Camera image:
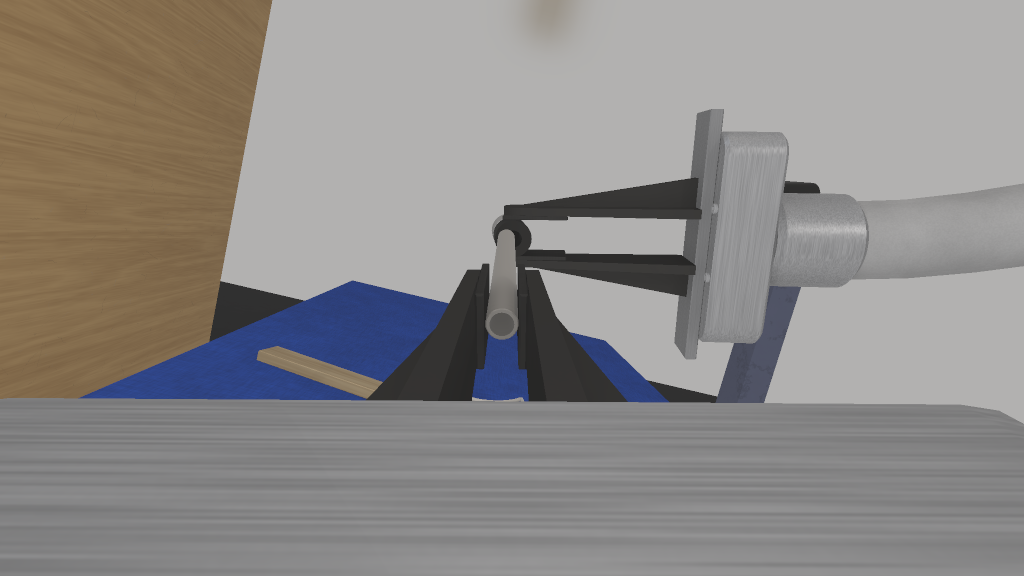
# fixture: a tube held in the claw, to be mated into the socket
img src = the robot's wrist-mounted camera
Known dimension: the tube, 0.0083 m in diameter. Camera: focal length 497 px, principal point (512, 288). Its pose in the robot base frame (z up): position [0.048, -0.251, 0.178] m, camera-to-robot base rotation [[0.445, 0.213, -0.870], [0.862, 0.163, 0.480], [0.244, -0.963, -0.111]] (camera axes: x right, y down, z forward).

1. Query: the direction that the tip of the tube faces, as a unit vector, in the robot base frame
[-0.90, 0.42, 0.15]
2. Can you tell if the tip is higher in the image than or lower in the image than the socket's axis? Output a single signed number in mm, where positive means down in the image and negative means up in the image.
-1.1
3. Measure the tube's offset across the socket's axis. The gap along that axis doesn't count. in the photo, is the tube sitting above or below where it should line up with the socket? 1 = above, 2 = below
1
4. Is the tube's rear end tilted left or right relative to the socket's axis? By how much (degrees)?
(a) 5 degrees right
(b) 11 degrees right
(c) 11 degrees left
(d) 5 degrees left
d
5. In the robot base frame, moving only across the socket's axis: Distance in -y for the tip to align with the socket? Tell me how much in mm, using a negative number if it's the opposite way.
-3.7
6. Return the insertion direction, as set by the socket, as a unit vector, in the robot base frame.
[-0.93, 0.34, 0.12]
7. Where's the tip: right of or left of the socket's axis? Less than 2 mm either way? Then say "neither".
Left
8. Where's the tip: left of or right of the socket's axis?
Left
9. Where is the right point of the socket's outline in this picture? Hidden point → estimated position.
(521, 238)
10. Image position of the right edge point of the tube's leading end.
(514, 237)
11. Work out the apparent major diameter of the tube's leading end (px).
17
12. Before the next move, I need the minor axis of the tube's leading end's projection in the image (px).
16
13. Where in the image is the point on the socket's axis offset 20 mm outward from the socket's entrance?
(517, 246)
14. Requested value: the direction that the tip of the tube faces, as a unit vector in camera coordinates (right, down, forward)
[0.00, -0.27, 0.96]
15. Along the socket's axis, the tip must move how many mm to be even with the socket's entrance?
Can't tell exactly from nearly end-on: about 0 to 12 mm. A look from the side would help.
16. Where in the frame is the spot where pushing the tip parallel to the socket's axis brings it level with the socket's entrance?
(505, 236)
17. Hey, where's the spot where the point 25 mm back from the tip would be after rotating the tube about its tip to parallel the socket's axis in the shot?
(510, 246)
